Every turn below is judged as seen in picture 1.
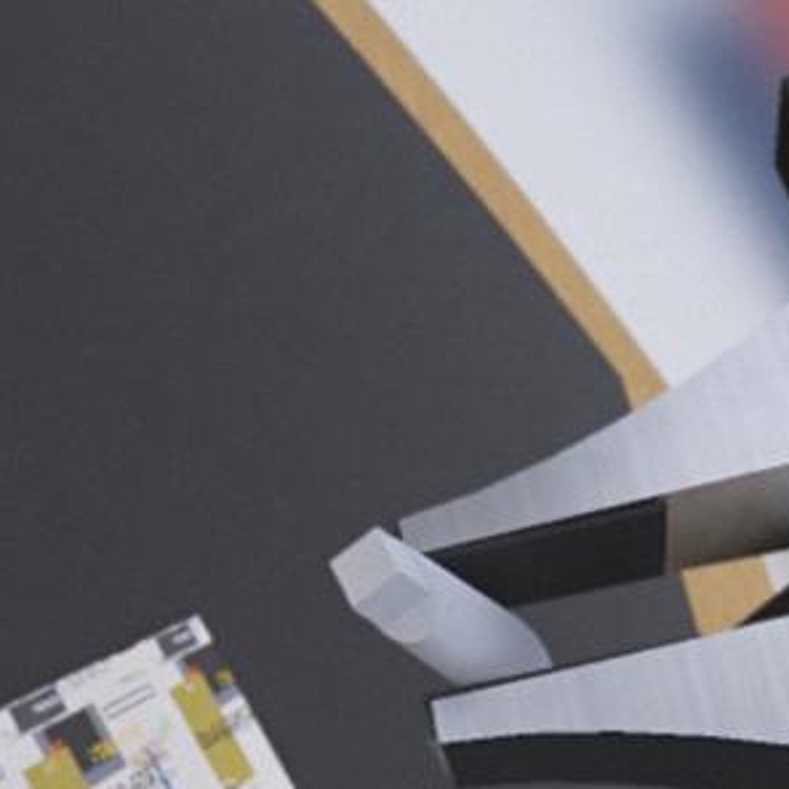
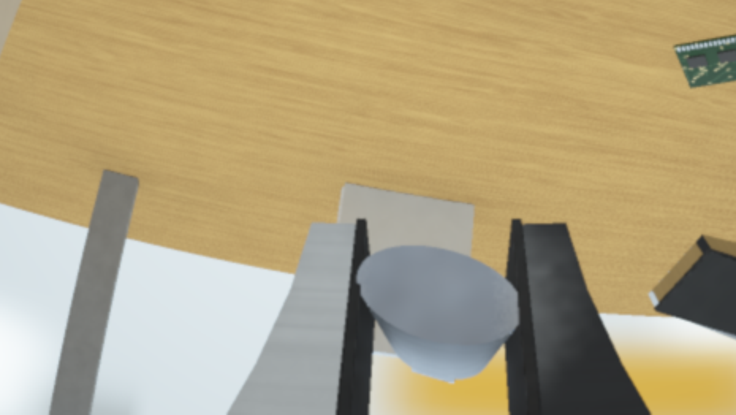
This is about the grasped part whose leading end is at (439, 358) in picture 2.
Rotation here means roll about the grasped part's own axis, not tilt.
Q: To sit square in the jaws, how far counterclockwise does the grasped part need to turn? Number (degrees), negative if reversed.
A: -17
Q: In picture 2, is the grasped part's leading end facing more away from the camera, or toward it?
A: Away
